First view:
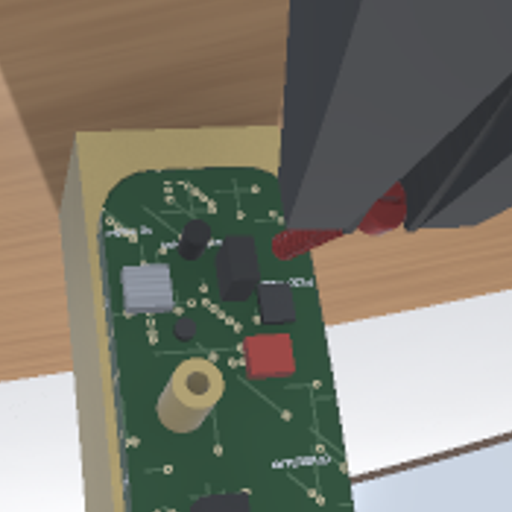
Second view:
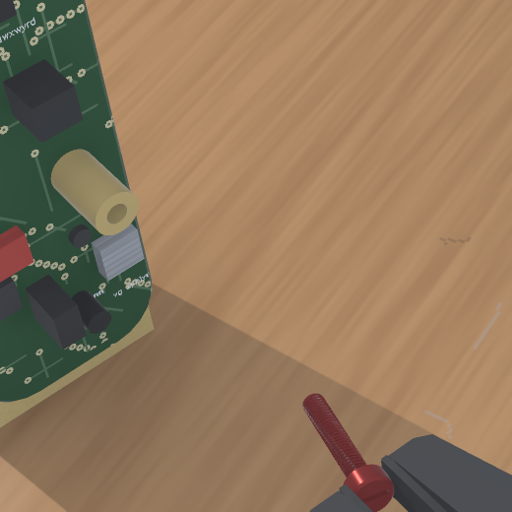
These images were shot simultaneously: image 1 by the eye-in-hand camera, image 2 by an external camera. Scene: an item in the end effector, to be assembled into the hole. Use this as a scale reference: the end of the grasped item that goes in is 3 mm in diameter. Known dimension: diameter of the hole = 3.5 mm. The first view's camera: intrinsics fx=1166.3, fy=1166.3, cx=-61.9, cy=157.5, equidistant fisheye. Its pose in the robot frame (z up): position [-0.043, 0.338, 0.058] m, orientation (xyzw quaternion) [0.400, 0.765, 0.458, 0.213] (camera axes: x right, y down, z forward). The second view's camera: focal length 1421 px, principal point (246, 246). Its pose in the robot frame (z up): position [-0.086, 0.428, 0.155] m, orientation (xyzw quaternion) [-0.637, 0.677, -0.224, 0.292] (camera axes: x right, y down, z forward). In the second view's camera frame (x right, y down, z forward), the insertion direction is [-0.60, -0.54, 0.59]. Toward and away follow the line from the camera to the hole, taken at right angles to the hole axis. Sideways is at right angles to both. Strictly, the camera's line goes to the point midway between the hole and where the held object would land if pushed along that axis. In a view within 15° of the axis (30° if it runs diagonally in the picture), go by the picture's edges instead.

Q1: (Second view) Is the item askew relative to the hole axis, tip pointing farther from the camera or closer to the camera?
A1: farther

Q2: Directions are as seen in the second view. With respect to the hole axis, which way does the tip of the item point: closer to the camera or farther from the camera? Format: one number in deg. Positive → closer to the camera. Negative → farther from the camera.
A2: -17
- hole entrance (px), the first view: (197, 383)
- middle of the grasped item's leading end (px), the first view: (282, 247)
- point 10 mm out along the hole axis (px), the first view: (213, 359)
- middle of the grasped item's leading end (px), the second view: (312, 402)
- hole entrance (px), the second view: (117, 213)
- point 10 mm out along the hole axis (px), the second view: (155, 251)
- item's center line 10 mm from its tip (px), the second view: (343, 451)
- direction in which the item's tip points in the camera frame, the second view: [-0.34, -0.51, 0.79]
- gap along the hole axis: 45.3 mm
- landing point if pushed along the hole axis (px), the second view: (117, 213)
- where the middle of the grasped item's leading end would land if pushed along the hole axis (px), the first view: (197, 383)

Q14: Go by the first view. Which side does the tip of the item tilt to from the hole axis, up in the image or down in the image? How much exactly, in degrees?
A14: 11° up
